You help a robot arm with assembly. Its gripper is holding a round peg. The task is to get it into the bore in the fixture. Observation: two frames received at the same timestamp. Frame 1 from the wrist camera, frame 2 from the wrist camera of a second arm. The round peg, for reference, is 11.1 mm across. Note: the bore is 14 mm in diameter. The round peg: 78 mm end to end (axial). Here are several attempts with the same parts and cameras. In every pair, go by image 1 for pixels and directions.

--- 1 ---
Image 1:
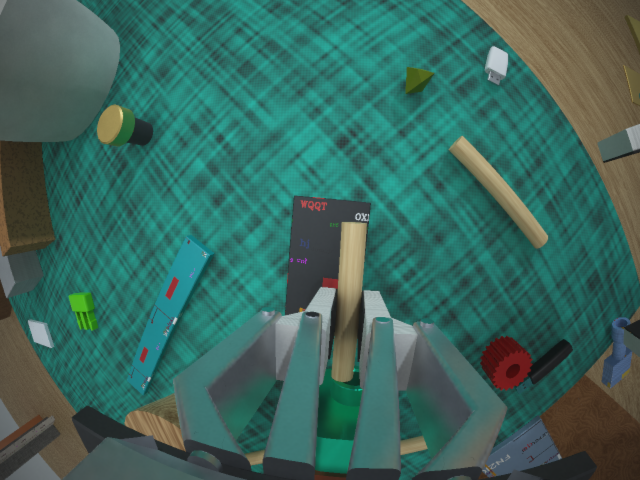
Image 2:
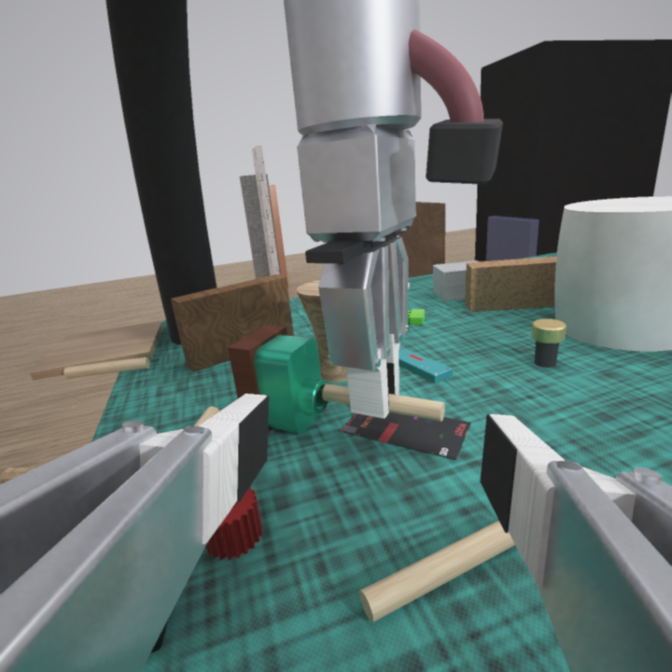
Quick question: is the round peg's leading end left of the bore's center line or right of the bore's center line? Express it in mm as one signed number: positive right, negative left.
-6
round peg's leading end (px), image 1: (342,375)
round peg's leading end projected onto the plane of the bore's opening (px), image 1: (342,376)

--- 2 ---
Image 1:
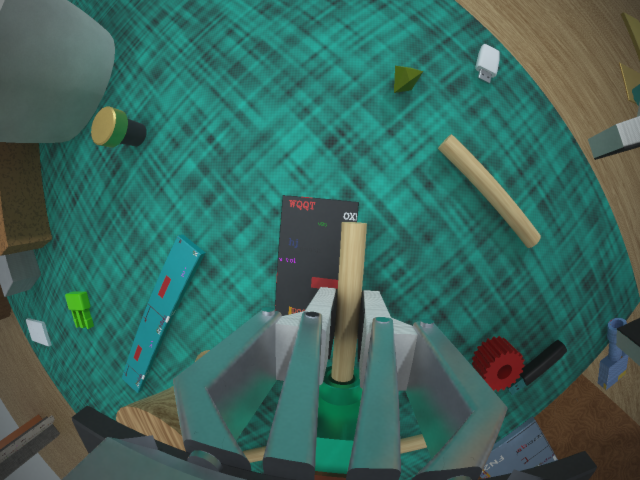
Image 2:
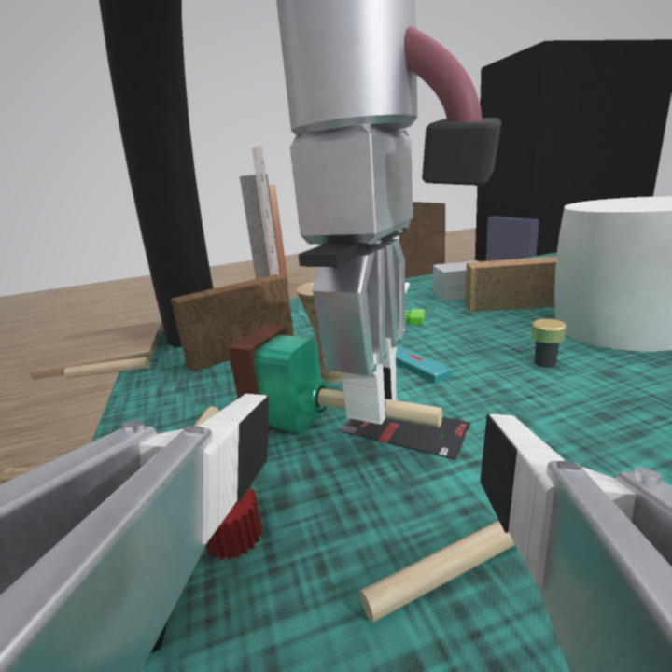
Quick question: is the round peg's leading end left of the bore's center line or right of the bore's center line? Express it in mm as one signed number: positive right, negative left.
0
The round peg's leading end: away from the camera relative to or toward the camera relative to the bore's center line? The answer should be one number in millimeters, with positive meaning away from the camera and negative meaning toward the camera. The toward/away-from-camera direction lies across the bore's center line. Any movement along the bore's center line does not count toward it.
0
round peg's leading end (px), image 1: (342,375)
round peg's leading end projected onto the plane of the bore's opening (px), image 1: (342,376)

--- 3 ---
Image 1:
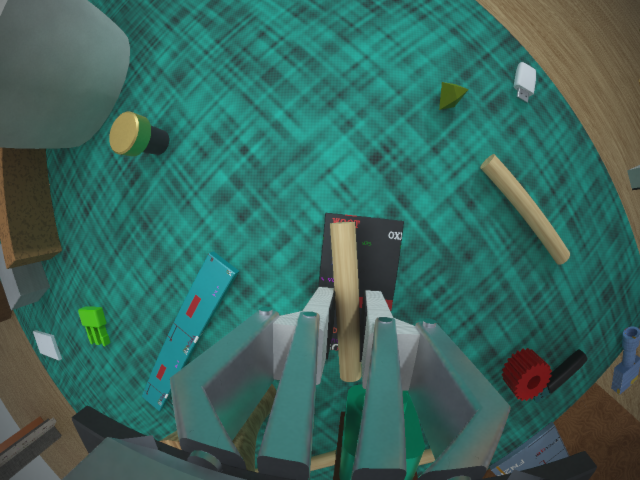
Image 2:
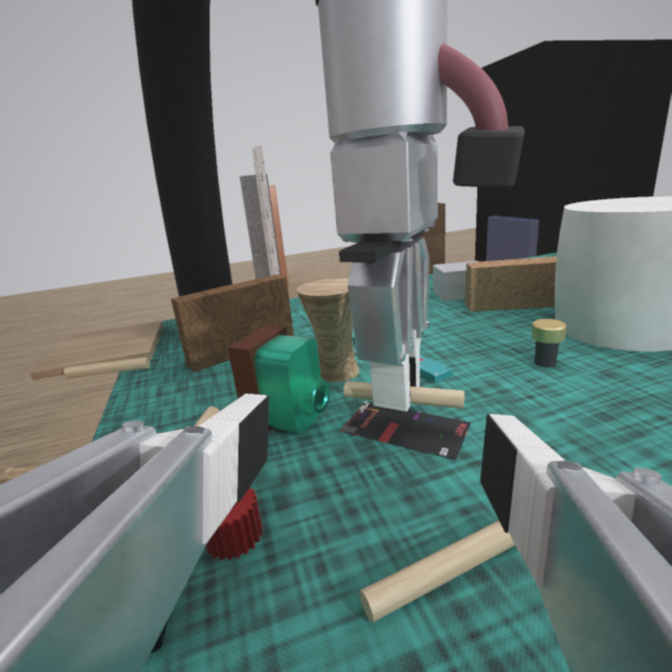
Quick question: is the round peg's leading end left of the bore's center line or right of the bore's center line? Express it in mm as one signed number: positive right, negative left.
-20
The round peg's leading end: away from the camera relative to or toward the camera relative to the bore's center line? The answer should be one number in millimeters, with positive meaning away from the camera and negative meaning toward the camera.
1
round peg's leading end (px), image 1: (350,376)
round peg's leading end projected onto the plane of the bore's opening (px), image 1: (349,389)
